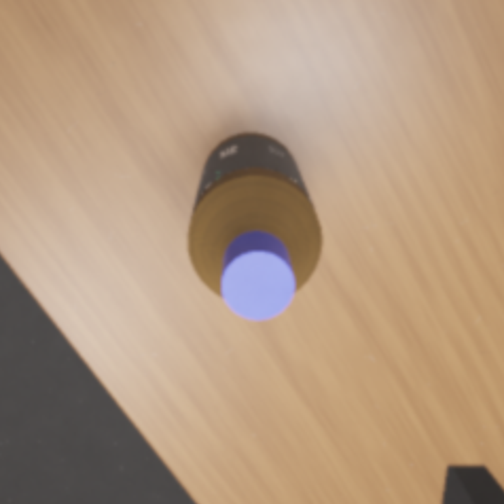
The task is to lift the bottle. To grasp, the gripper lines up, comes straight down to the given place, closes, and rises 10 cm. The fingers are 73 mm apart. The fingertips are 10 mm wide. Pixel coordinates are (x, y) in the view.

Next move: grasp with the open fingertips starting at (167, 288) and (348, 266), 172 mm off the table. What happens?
It's held firmly, and lifts cleanly.
